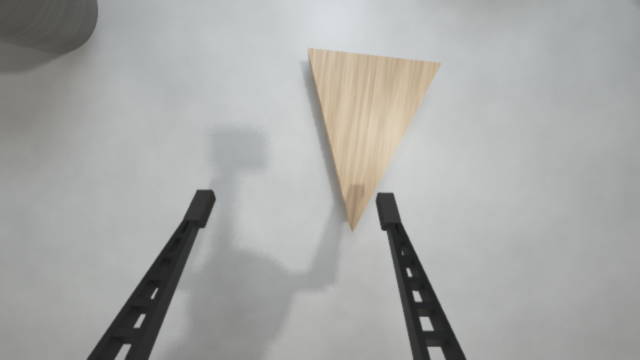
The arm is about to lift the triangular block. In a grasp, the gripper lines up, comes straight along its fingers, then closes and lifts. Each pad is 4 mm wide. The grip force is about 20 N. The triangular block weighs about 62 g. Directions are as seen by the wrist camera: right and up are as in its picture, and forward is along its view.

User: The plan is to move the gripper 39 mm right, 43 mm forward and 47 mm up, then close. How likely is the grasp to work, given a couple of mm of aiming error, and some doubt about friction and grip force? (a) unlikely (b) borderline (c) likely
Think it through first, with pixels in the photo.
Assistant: Open fingertips: [301, 118] and [421, 120]
Their height above the table: 10 mm
Way in: clear.
The fingers overlap it by 19 mm from their tips.
Width at the pads: 53 mm
Once gripped, the pads press on it about 20° from head-on.
Weight: about 62 g
Center of mass: [363, 119]
The pads can hold that.
Answer: c

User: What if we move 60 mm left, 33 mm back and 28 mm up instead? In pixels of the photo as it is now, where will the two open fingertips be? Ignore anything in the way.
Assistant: [14, 121] and [230, 125]

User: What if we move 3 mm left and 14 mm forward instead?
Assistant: [220, 192] and [365, 195]

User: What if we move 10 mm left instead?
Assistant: [195, 194] and [356, 196]

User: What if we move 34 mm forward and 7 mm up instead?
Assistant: [236, 179] and [363, 181]

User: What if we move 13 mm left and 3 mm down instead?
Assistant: [188, 200] and [349, 202]

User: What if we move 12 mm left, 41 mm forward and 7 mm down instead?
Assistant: [221, 201] and [343, 202]

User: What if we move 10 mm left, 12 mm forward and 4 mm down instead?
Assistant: [205, 200] and [353, 202]
